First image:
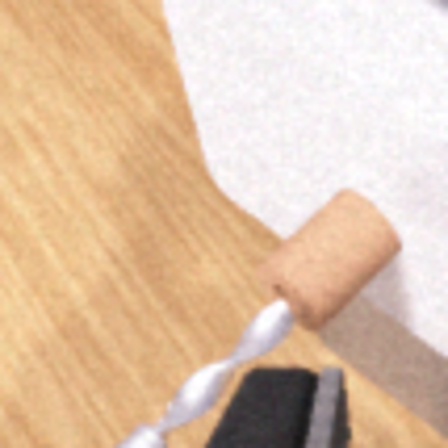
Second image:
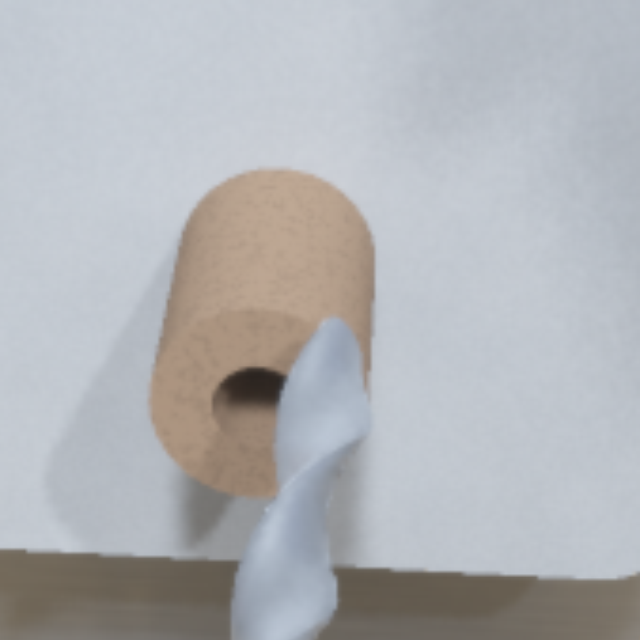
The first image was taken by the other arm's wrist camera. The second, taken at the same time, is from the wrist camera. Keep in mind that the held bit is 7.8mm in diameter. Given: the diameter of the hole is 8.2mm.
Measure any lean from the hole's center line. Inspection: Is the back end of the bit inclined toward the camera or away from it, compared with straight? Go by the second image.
The back end is inclined 9° away from the camera.
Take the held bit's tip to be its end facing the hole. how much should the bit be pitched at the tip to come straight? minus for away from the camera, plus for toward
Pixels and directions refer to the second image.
-9°
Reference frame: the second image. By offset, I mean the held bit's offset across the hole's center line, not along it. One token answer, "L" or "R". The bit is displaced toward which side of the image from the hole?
R
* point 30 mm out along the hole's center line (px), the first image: (189, 394)
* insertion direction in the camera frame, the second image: [0.09, -0.70, 0.71]
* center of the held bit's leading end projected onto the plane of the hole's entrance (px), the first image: (306, 294)
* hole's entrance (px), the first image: (287, 299)
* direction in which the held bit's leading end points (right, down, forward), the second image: [0.19, -0.78, 0.59]
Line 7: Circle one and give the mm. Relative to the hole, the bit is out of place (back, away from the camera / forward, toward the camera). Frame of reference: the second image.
Forward, toward the camera, 9.3 mm
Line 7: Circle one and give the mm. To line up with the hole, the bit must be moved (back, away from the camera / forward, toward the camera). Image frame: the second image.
Back, away from the camera, 9.3 mm
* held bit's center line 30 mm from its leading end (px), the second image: (280, 619)
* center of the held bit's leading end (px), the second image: (339, 354)
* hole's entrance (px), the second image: (257, 407)
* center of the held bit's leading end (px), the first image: (288, 311)
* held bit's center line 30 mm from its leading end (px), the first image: (181, 411)
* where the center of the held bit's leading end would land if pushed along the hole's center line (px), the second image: (342, 320)
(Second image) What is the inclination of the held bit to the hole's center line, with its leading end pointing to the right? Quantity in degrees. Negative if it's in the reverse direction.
+5
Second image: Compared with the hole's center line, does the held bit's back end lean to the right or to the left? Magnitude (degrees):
left, 5°
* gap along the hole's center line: 5.4 mm
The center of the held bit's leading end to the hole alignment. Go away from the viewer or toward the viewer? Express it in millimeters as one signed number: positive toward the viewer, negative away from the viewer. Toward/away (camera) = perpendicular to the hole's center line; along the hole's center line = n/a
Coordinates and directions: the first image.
-11.2
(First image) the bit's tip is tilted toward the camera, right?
yes
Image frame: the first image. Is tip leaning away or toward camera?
toward
